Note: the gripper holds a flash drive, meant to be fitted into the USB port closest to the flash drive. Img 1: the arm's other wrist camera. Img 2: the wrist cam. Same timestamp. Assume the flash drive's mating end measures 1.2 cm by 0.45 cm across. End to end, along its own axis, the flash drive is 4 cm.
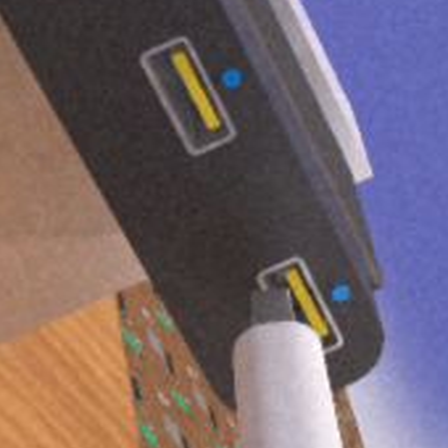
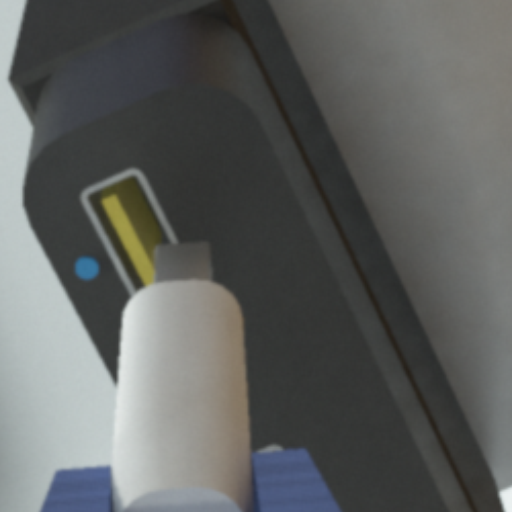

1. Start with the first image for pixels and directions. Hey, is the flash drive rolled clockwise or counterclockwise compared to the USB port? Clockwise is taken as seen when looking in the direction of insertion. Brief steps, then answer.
Across its leading end, its midline runs from (252, 338) to (292, 334)
Matched to the USB port, that would run from (254, 344) to (290, 327)
So it's rolled about 21° clockwise
Answer: Clockwise
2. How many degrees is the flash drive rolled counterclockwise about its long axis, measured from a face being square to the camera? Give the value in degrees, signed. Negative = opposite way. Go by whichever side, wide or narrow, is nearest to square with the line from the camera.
-3
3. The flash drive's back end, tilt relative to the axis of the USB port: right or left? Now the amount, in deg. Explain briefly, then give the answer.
Leading end at (272, 336)
20 mm back along its center line: (285, 434)
If it were straight, that would be at (282, 433)
The difference has a component of 3.4 px right
At about 10.19 px/mm, that's 3.4 / 10.19 = 0.3 mm
Its back end leans asin(0.3 / 20) = 1° that way, so its leading end points left
Answer: 1 degree right
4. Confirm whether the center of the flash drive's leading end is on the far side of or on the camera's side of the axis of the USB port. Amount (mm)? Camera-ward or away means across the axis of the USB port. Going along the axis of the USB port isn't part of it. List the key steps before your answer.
The first image: leading end at (272, 336), USB port at (300, 310)
The second image: leading end at (186, 308), USB port at (141, 243)
Let g be the gap along the axis, d the offset away from the first image's camera, and s the offset to the right in the first image
s ≈ -3.6 mm
In the first image it looks 2.4 mm out along the axis: 0.46 g + 0.89 d + 0.02 s = 2.4
In the second image it looks 5.3 mm out along the axis: 0.41 g - 0.9 d + 0.12 s = 5.3
Solving: g = 9.4 mm, d = -2.1 mm
Answer: 2.1 mm to the camera's side
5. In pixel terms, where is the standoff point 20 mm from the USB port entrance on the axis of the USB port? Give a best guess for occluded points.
(313, 397)
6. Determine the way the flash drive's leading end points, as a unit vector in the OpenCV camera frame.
[-0.12, -0.34, 0.93]
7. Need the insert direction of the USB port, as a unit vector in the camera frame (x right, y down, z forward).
[-0.11, -0.34, 0.93]
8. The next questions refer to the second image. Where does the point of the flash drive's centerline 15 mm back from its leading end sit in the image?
(186, 397)
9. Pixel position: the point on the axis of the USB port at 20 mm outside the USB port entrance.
(139, 350)
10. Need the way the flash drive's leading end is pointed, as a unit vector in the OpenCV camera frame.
[-0.04, -0.28, 0.96]
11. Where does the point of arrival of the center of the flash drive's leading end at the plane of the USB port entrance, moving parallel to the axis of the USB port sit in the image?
(185, 260)
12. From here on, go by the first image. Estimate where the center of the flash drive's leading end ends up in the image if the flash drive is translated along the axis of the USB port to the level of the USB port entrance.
(268, 298)
